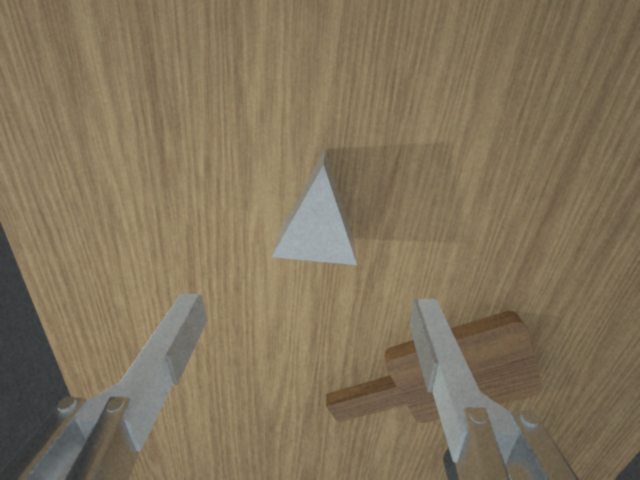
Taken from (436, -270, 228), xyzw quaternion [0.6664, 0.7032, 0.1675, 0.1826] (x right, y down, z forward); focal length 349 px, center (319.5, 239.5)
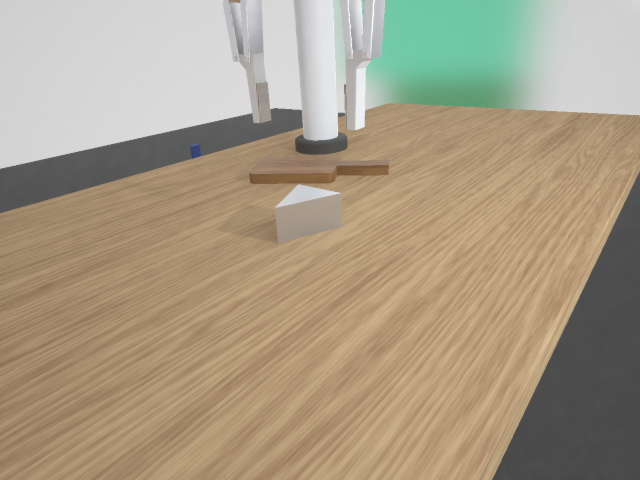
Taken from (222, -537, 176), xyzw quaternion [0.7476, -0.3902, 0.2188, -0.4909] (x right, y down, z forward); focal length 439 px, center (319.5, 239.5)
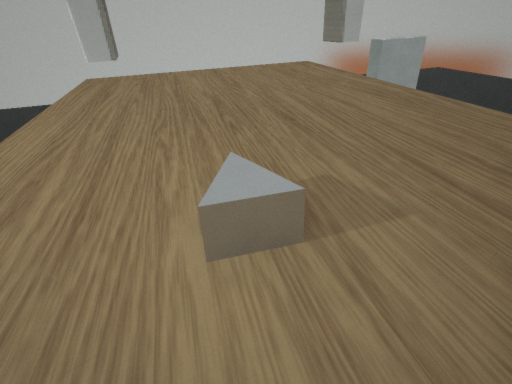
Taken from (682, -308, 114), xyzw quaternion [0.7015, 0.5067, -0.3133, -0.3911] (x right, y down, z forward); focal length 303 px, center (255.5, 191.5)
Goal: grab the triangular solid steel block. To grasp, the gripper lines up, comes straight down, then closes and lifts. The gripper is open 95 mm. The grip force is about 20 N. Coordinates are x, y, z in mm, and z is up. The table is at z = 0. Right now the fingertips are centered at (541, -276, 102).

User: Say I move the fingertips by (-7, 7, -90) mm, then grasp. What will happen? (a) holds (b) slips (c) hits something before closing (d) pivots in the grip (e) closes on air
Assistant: a
